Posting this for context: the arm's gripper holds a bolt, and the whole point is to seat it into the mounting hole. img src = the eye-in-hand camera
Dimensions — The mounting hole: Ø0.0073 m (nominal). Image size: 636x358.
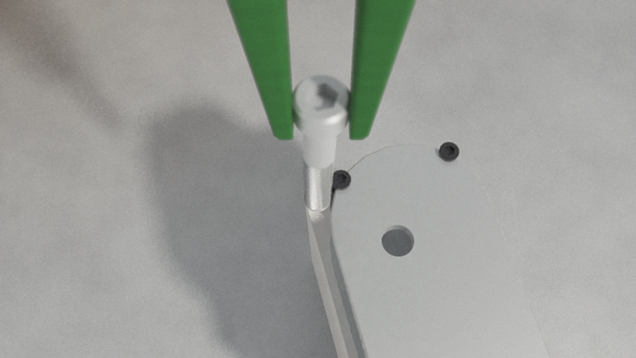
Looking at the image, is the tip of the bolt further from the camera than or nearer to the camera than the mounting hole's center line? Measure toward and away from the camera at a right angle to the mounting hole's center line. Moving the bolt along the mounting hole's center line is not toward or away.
Further
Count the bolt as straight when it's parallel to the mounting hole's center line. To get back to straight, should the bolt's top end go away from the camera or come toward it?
Toward
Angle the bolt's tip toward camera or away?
away
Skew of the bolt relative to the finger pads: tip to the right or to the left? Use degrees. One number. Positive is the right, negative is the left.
-1
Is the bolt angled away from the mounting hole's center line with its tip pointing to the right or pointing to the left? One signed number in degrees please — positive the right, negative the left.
-1
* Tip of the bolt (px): (316, 199)
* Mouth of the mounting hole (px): (397, 240)
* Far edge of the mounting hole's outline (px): (399, 225)
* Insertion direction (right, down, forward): [0.01, 0.34, 0.94]
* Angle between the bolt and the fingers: 6°
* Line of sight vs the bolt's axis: 23°
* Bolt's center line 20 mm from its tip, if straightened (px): (314, 165)
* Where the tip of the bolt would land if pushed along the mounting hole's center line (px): (317, 210)
